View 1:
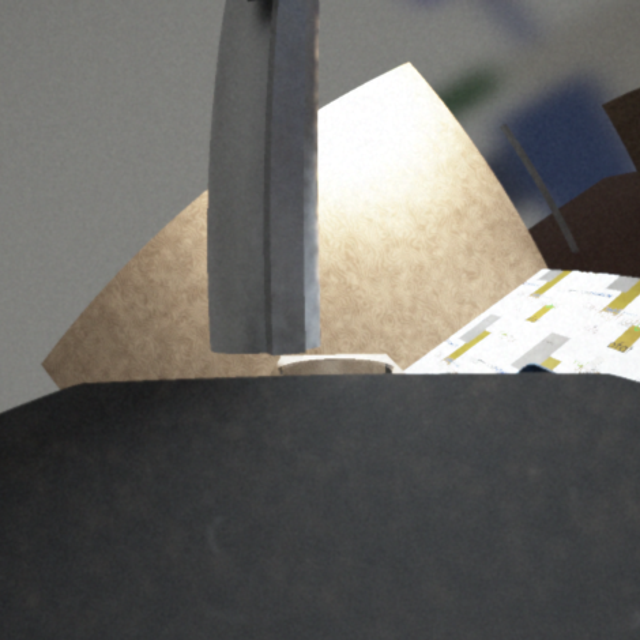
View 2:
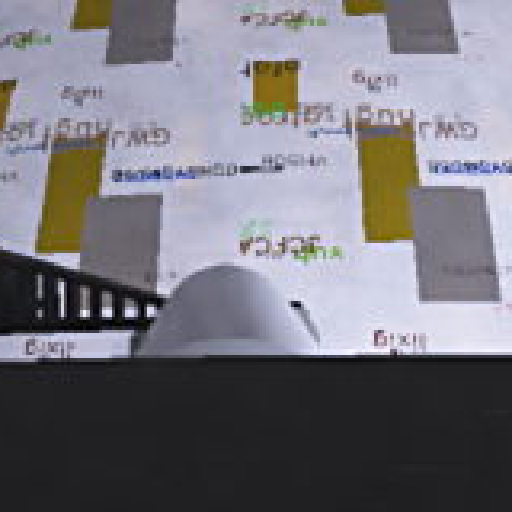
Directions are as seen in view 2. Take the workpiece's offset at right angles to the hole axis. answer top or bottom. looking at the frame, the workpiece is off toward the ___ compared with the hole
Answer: top
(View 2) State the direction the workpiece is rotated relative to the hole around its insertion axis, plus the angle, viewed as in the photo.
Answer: counterclockwise, 24°
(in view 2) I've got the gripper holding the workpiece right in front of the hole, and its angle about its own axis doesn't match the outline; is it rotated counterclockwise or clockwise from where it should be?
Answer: It's rotated 24° counterclockwise from where it should be.
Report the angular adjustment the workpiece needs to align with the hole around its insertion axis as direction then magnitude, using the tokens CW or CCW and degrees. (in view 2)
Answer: CW 24
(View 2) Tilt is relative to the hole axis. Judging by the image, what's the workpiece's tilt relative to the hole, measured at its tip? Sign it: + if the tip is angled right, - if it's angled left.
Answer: -2°
